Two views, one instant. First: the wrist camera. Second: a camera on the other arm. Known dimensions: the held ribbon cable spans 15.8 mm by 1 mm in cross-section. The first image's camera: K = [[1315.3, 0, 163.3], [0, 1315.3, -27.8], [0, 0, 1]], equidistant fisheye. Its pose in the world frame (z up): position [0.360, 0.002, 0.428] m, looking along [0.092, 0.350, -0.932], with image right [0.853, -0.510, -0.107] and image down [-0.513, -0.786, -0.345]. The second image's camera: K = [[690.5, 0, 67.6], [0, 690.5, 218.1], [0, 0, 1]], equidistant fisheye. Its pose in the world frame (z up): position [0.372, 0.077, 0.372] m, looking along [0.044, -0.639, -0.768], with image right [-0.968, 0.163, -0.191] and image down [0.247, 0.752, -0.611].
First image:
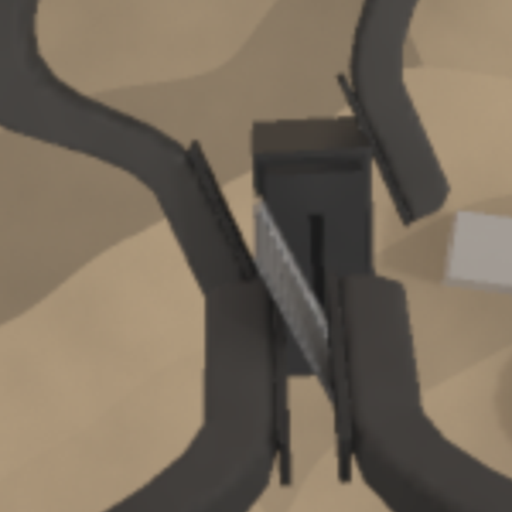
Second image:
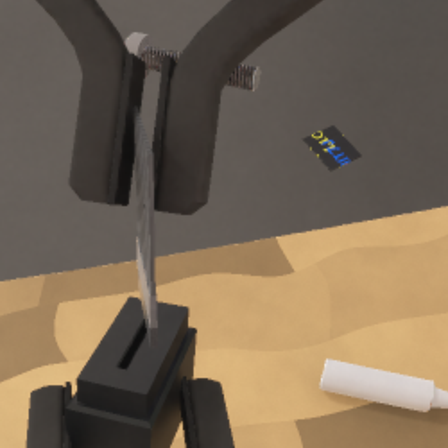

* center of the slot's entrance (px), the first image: (317, 277)
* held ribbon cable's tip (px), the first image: (288, 257)
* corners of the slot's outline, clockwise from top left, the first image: (309, 215), (321, 214), (325, 337), (314, 338)
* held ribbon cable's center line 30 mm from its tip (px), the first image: (296, 327)
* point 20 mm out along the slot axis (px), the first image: (326, 339)
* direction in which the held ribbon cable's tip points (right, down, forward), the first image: [0.07, 0.00, 1.00]
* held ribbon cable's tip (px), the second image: (147, 314)
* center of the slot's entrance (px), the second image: (137, 340)
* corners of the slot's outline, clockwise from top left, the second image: (147, 315), (154, 317), (125, 368), (117, 366)
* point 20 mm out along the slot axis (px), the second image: (138, 239)
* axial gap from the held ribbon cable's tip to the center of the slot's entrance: 10 mm
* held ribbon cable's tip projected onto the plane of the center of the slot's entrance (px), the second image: (145, 366)
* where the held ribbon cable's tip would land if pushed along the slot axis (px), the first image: (286, 229)
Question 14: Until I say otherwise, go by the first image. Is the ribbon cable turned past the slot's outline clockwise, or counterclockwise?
counterclockwise
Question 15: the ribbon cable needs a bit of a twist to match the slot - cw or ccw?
cw
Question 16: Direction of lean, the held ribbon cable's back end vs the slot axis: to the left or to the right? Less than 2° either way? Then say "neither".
neither
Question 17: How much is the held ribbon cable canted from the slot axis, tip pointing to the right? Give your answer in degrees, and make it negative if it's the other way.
-1
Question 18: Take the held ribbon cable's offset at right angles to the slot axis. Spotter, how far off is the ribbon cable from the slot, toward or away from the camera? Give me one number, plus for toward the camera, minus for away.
+7 mm
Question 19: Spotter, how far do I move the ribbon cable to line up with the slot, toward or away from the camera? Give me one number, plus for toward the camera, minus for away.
-7 mm
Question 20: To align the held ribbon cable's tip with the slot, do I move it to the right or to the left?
right
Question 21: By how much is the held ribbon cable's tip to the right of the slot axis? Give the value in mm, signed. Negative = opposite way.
-3
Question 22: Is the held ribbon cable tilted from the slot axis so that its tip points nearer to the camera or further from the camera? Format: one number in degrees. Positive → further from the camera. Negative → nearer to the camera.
6
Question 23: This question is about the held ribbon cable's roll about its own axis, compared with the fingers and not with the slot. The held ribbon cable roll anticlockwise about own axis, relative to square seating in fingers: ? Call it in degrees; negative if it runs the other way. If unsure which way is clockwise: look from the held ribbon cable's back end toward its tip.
25
